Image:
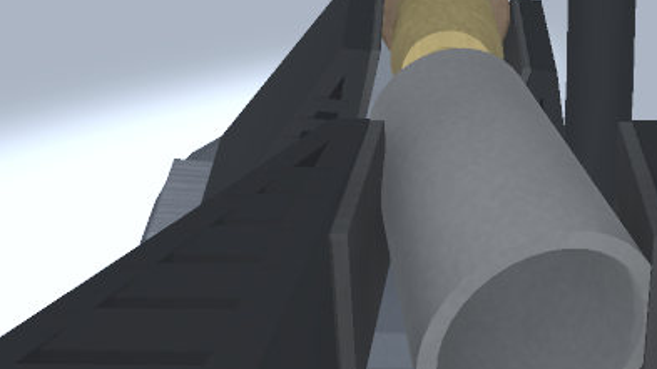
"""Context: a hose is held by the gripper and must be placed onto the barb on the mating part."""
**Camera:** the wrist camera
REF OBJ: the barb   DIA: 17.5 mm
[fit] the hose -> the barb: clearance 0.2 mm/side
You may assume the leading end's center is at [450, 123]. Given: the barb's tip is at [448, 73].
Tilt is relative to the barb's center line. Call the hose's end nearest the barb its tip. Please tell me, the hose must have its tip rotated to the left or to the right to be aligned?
To the right.
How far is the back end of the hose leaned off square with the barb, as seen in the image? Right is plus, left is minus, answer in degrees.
11°
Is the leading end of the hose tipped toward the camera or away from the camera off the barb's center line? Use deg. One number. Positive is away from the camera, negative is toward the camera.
-1
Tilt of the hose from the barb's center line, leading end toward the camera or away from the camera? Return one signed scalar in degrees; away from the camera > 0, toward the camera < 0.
-1
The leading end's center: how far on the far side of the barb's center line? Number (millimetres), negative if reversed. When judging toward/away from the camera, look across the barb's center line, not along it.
0
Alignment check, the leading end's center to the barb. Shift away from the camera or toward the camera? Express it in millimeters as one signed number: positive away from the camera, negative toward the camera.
0
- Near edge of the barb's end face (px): [445, 31]
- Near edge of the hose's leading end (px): [446, 48]
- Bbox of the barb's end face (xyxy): [401, 31, 493, 115]
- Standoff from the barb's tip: 13 mm
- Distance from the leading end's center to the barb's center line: 0 mm
